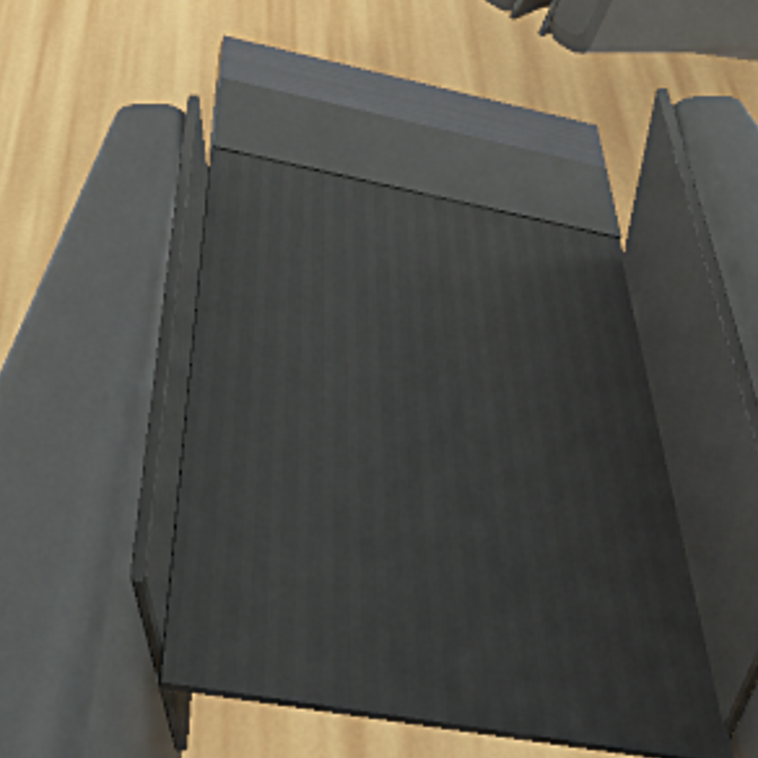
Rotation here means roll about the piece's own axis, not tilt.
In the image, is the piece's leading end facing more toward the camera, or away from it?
away

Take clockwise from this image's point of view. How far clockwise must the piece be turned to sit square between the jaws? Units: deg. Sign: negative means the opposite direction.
-19.2

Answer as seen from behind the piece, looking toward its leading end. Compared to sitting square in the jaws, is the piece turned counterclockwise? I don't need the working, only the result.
no

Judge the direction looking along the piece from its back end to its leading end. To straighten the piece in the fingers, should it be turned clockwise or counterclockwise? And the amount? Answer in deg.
counterclockwise, 19.2°

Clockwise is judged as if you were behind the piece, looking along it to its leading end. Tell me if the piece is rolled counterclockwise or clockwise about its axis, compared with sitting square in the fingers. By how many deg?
clockwise, 19.2°
